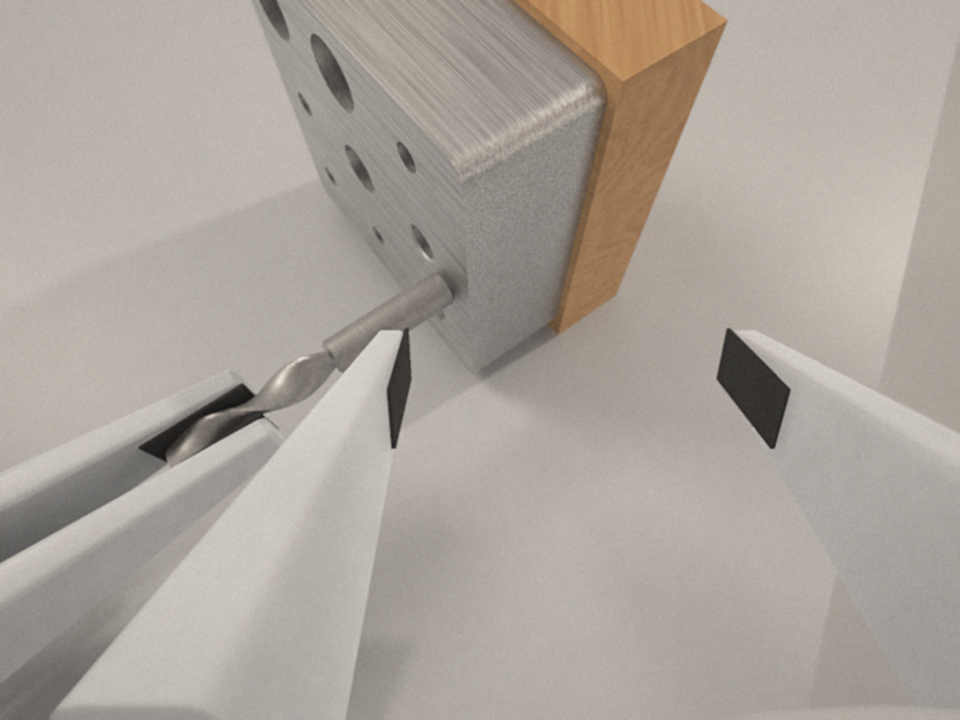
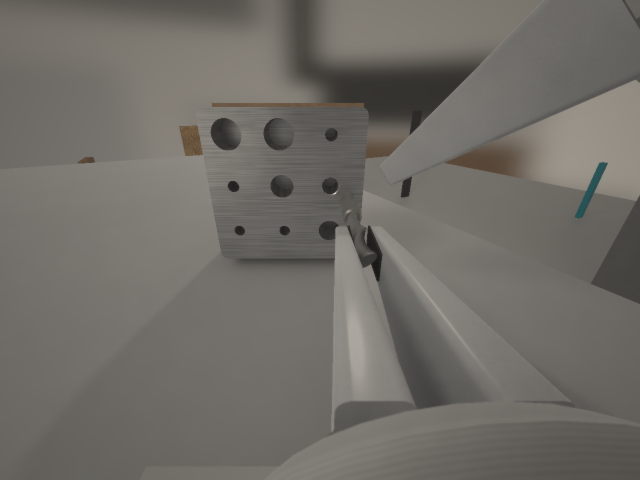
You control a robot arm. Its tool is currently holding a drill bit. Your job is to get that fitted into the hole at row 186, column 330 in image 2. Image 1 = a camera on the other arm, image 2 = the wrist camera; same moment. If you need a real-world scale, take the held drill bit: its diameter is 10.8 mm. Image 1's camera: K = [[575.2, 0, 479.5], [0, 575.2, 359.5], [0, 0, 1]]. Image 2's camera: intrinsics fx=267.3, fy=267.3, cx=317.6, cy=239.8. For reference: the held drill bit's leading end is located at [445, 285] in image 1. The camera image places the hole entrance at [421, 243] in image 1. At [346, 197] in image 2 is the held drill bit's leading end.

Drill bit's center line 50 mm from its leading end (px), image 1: [295, 381]
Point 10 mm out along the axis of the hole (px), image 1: [392, 261]
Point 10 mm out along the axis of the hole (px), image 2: [330, 190]
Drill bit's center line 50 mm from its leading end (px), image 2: [355, 226]
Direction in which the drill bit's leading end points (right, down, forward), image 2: [0.00, -0.46, 0.89]
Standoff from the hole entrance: 0.2 mm
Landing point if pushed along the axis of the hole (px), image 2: [346, 197]
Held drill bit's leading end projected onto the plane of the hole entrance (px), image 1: [446, 285]
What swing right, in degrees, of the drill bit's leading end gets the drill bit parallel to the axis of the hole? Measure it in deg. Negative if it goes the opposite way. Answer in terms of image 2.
0
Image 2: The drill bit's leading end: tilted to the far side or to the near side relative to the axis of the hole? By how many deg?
Near side, 1 degree
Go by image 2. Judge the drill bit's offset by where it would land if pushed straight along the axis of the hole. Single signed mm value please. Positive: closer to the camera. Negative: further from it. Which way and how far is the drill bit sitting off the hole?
-10.5
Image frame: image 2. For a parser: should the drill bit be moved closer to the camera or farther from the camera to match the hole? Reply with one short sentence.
It should be moved closer to the camera.
